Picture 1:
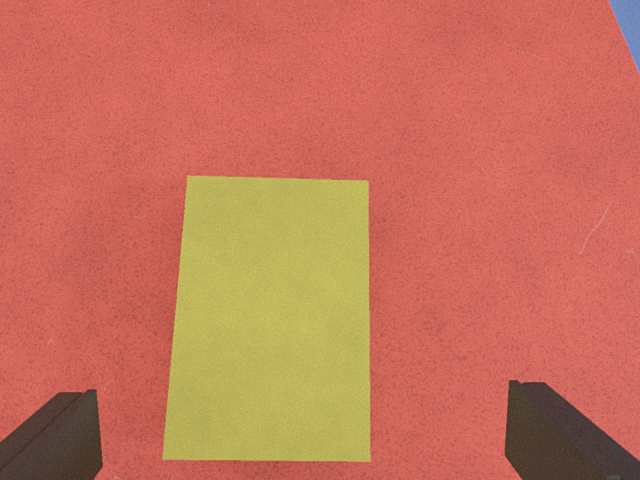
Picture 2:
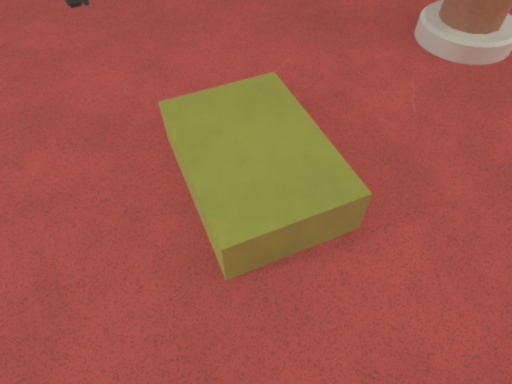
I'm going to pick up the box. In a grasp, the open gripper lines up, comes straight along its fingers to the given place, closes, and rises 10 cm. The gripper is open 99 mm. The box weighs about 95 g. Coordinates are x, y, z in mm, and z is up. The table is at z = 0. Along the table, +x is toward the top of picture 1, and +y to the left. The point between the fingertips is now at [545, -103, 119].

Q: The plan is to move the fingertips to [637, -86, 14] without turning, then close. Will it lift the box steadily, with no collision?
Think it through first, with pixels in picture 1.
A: Open fingertips: [181, 196] and [367, 195]
Their height above the table: 14 mm
Way in: clear.
The fingers overlap it by 25 mm from their tips.
Width at the pads: 87 mm
Once gripped, the pads press on it head-on.
Weight: about 95 g
Center of mass: [275, 311]
The pads can hold that.
Answer: Yes.
